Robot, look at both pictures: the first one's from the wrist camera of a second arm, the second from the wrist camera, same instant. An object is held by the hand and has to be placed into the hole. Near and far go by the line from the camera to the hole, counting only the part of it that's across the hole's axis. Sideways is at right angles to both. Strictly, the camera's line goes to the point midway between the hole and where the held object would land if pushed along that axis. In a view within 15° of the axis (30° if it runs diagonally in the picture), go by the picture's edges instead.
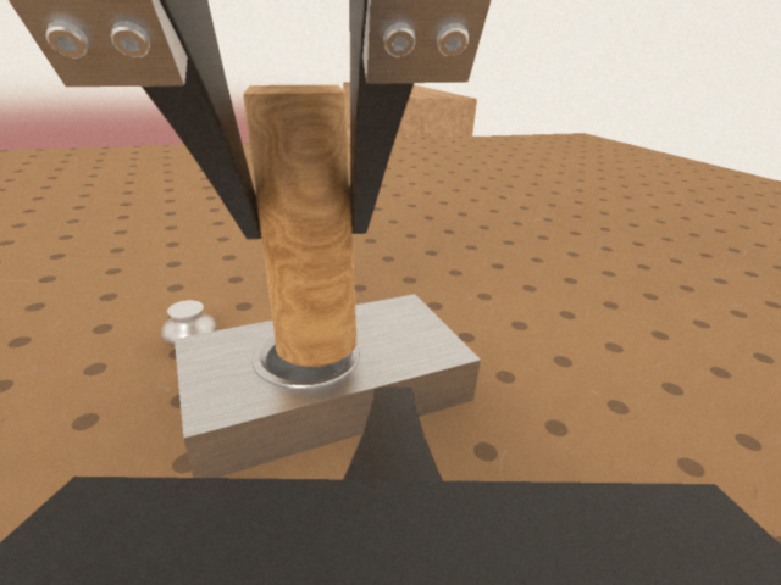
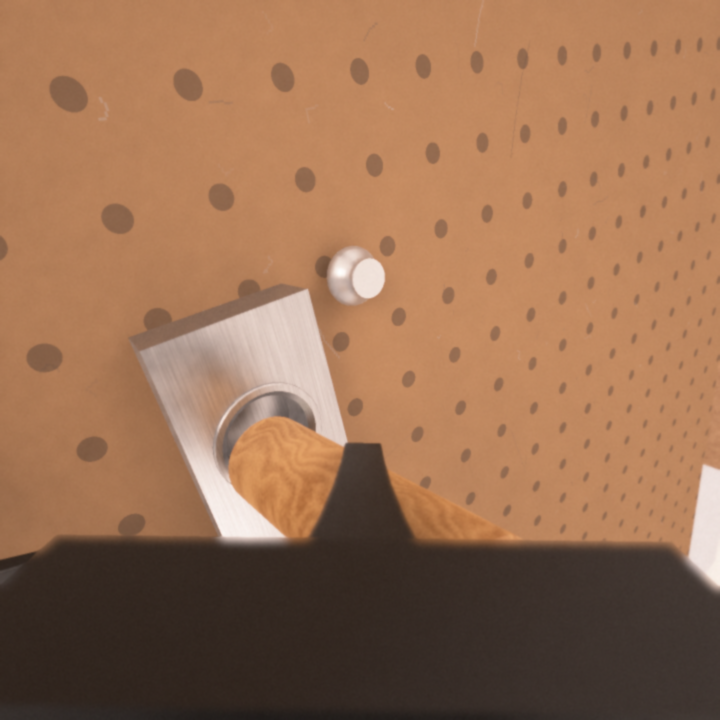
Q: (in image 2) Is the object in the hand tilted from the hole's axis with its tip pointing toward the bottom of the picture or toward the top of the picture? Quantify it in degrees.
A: Down, 6°
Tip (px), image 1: (317,348)
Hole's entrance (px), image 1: (306,351)
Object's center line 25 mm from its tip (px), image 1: (311,280)
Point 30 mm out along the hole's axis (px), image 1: (303,275)
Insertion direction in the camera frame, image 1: [-0.05, 0.88, 0.48]
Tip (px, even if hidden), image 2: (267,457)
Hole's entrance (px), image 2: (272,439)
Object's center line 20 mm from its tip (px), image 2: (302,481)
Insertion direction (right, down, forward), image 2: [-0.57, -0.23, 0.79]
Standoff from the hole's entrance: 3.7 mm
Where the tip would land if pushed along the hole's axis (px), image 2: (262,452)
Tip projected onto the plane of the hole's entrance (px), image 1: (317,356)
